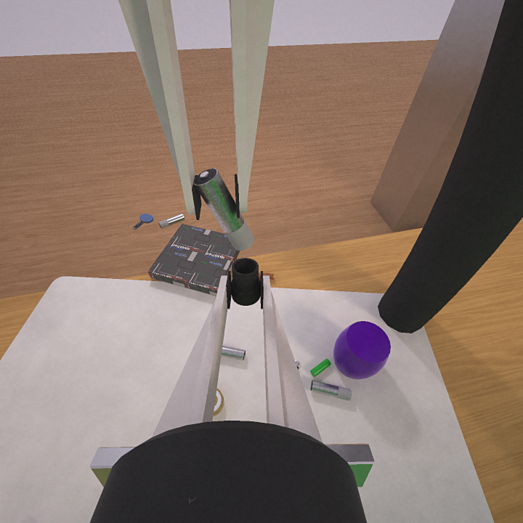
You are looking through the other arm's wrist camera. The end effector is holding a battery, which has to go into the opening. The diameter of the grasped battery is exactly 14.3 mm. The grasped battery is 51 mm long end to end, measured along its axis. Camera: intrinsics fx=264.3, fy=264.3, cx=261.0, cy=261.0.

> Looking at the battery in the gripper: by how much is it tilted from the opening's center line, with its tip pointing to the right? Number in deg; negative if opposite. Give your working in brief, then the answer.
Tip at (244, 242)
50 mm back along its center line: (205, 176)
If it were straight, that would be at (241, 164)
The difference has a component of 36.9 px to the left
At about 1.95 px/mm, that's 36.9 / 1.95 = 18.9 mm
Its back end leans asin(18.9 / 50) = 22° that way, so its tip points to the right
Answer: 22
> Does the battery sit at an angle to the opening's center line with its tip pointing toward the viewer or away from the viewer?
Away
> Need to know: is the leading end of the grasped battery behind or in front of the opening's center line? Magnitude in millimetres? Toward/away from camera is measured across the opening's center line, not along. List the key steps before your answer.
Tip at (244, 242), opening at (245, 266)
Gap along the axis ≈ 15.1 mm
Pushed straight in, it lands at (244, 261)
Its miss has a component of 5.3 px away from the viewer
Scale that way ≈ 0.95 px/mm
Offset = 5.3 / 0.95 = 5.6 mm
Answer: Behind, 5.6 mm
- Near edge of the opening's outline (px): (245, 273)
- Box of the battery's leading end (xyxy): [234, 234, 254, 251]
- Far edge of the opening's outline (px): (245, 259)
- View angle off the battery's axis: 52 degrees
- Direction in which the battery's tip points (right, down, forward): [0.36, 0.63, 0.69]
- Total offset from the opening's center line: 5.5 mm
